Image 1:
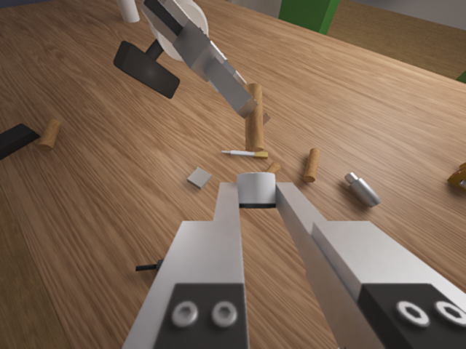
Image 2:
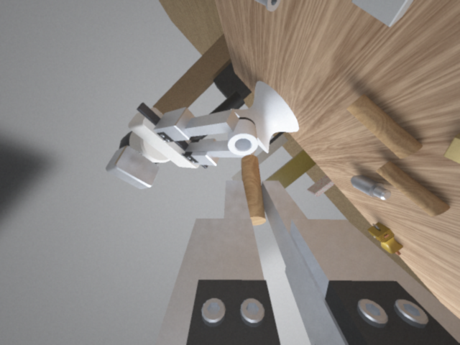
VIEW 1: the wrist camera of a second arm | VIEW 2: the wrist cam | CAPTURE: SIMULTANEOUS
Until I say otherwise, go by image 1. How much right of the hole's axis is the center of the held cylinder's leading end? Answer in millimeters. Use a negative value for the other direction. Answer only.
-0.5
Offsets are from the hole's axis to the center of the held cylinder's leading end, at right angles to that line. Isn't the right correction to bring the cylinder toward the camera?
Yes
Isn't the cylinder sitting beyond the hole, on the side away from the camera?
Yes
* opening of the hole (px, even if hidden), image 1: (255, 175)
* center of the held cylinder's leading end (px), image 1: (254, 149)
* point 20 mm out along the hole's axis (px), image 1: (255, 149)
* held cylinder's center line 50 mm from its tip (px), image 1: (253, 92)
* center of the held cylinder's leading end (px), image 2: (249, 160)
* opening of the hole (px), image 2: (242, 145)
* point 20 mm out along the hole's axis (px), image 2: (243, 161)
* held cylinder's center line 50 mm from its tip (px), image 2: (254, 216)
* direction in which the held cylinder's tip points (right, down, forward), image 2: [0.00, -0.79, 0.62]
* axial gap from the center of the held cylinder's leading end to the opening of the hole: 21.2 mm
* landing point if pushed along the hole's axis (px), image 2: (248, 143)
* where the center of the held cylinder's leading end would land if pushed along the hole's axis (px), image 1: (254, 176)
